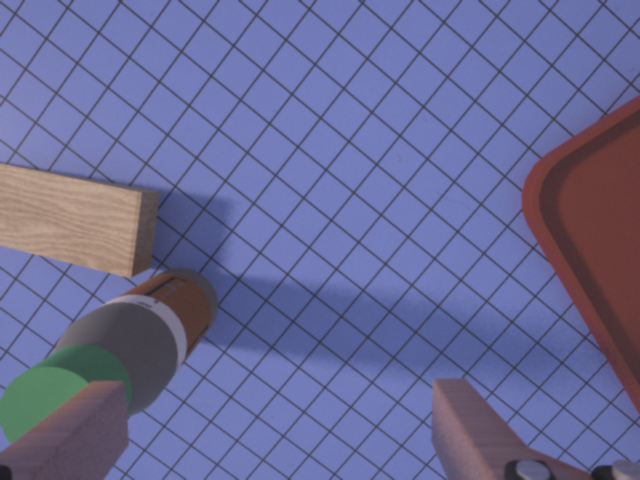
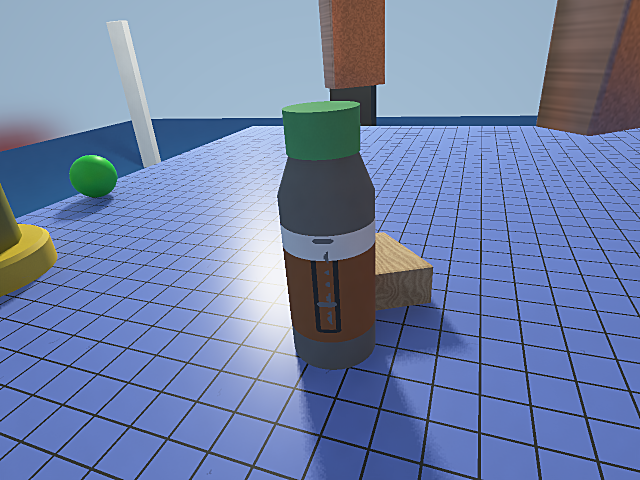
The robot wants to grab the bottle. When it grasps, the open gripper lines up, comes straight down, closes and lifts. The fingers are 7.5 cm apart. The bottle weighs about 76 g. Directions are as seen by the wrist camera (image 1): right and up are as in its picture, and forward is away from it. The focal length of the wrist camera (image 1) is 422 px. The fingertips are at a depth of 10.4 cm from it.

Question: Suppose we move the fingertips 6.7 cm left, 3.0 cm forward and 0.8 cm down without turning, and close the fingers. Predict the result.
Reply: It's held firmly, and lifts cleanly.
